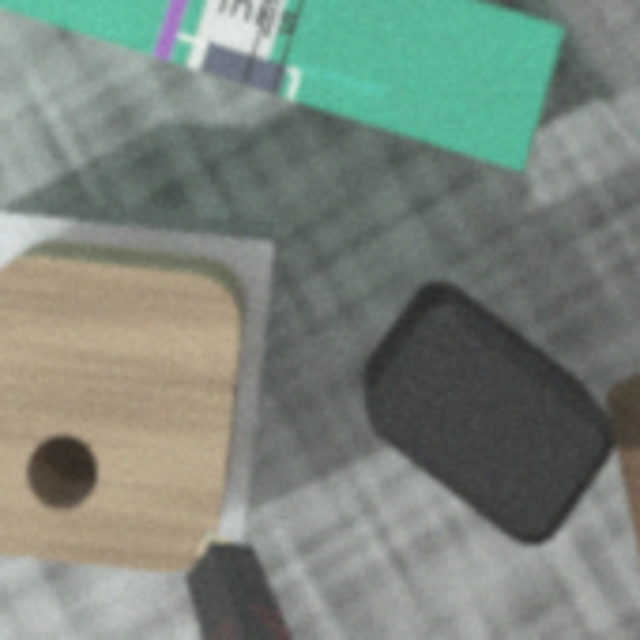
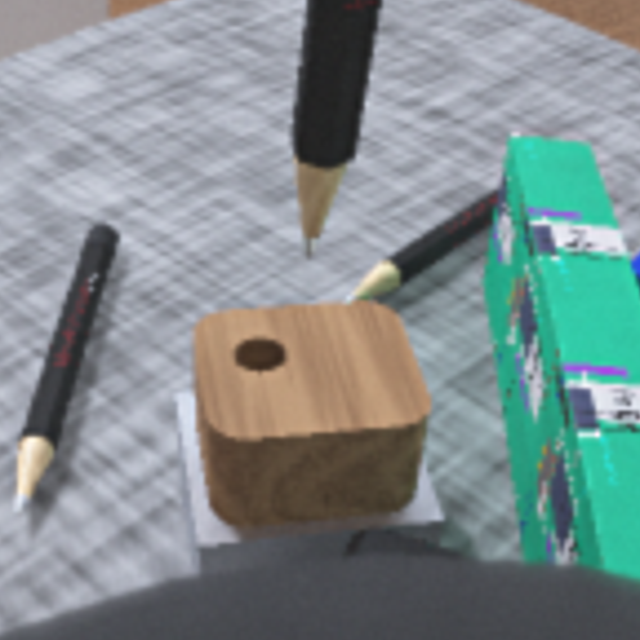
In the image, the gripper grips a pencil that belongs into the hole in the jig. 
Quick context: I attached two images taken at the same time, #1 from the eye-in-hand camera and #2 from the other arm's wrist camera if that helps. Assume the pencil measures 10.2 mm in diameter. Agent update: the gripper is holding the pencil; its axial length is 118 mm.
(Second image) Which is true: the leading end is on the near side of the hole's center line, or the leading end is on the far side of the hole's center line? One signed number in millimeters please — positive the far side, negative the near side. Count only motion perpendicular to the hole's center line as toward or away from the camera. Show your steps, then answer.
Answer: The second image: leading end at (307, 257), hole at (260, 354)
The first image: leading end at (210, 535), hole at (62, 472)
Let g be the gap along the axis, d the offset away from the second image's camera, and s the offset to the right in the second image
s ≈ 7.8 mm
In the second image it looks 16.2 mm out along the axis: 0.77 g + 0.63 d - 0.01 s = 16.2
In the first image it looks 20.7 mm across the axis (right is positive): -0.97 d - 0.25 s = 20.7
Solving: g = 40.2 mm, d = -23.4 mm
So: -23.4
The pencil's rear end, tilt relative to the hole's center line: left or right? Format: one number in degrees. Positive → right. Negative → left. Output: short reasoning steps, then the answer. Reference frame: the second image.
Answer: Leading end at (307, 257)
30 mm back along its center line: (328, 108)
If it were straight, that would be at (318, 93)
The difference has a component of 10.3 px right
At about 6.96 px/mm, that's 10.3 / 6.96 = 1.5 mm
Its rear end leans asin(1.5 / 30) = 3° that way, so its leading end points left
So: 3
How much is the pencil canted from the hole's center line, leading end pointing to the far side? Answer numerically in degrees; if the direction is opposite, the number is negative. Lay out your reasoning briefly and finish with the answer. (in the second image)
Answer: If it were straight, the pencil would be seen about 56° from end-on
It's seen about 48° from end-on
Its rear end leans 56 - 48 = 8° to the near side, so its leading end points to the far side
So: 8
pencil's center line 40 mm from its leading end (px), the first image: (243, 624)
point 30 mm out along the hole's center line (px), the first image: (33, 522)
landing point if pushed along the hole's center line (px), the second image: (297, 435)
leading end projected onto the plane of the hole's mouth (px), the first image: (226, 466)
